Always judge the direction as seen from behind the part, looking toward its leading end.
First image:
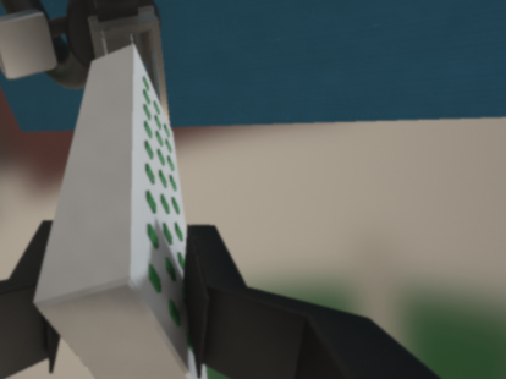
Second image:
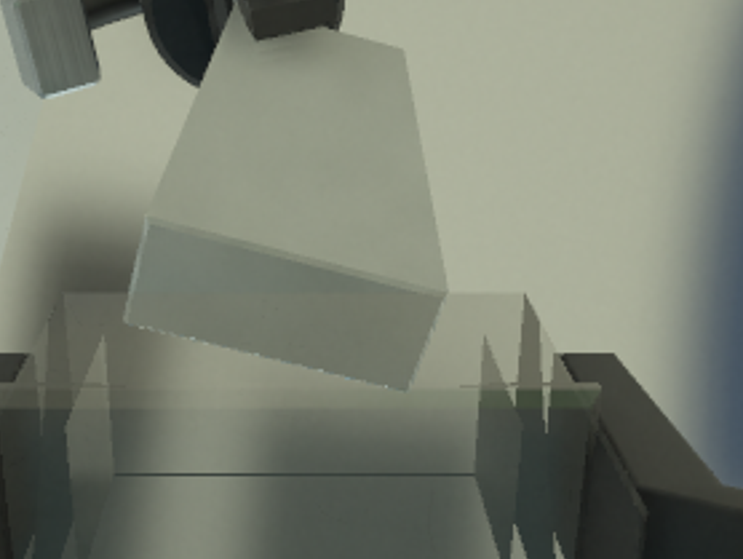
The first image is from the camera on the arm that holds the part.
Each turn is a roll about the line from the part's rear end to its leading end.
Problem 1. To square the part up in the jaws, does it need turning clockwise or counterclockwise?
Clockwise

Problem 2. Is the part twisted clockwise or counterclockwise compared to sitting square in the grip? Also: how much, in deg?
Counterclockwise, 24°

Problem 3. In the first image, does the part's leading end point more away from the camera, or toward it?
Away
